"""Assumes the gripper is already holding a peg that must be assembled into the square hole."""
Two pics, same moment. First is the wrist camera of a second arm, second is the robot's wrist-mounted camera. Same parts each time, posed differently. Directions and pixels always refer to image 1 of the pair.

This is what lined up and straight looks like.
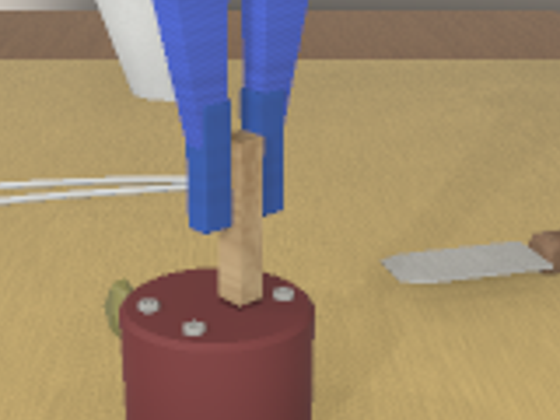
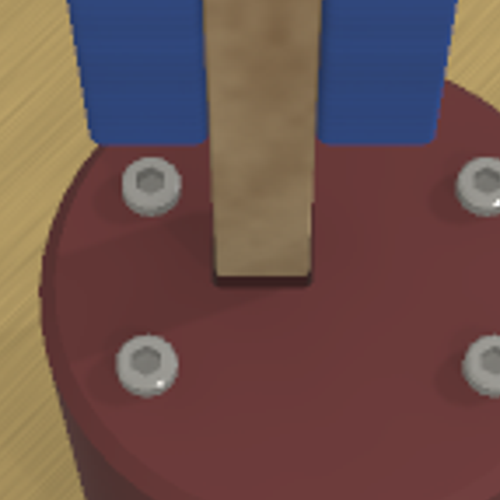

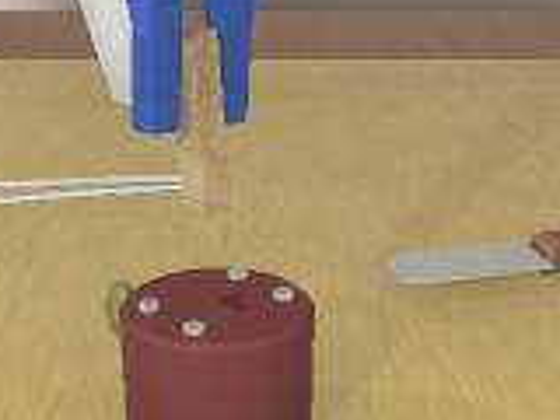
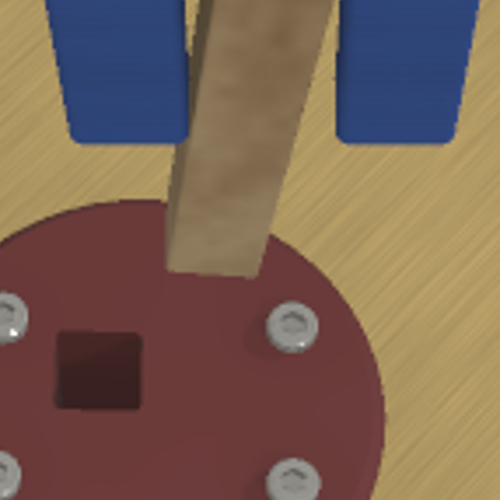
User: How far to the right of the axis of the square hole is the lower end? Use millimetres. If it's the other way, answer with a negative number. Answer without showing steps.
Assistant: -8

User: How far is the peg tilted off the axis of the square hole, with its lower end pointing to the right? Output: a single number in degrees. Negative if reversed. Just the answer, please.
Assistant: 3

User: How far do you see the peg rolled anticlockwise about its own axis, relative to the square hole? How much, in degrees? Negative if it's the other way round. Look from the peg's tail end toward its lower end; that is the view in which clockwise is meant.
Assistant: 0

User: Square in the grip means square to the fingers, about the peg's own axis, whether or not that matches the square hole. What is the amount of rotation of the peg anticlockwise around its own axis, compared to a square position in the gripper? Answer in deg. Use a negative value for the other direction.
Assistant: 0

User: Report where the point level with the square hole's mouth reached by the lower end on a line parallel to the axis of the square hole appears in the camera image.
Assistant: (209, 313)

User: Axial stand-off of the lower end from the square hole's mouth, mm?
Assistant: 27 mm

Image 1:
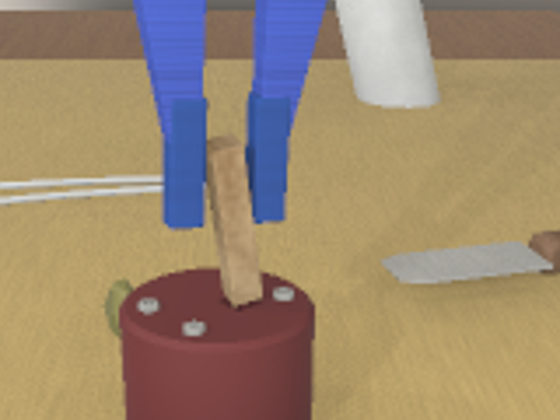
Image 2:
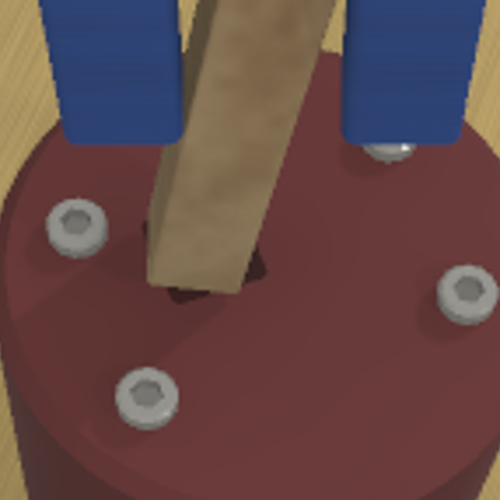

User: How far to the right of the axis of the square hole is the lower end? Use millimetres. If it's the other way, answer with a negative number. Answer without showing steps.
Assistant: 1

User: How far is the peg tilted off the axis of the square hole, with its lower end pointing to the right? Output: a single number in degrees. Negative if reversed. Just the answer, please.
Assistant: 7

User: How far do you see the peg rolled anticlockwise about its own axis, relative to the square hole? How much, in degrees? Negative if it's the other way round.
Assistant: -21

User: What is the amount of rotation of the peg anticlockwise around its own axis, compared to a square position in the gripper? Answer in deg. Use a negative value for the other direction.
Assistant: 1

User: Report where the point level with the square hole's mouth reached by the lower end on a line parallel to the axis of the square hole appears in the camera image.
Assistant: (243, 299)

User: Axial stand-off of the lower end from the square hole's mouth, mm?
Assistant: 1 mm

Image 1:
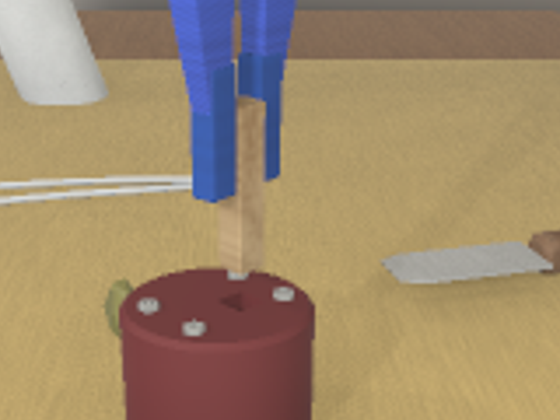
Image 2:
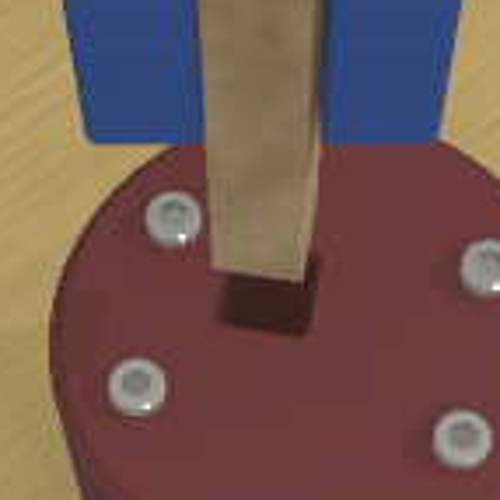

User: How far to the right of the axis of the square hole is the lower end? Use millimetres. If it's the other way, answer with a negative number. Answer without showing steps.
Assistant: 0

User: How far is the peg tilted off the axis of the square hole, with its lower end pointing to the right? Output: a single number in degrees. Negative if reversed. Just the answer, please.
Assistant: 0

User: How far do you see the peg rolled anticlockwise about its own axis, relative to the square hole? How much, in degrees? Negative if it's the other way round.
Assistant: 0

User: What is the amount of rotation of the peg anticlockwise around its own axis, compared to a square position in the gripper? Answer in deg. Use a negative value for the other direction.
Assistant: -10

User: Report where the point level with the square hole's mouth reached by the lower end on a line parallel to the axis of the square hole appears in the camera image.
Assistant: (241, 300)

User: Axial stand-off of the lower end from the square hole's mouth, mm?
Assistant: 10 mm
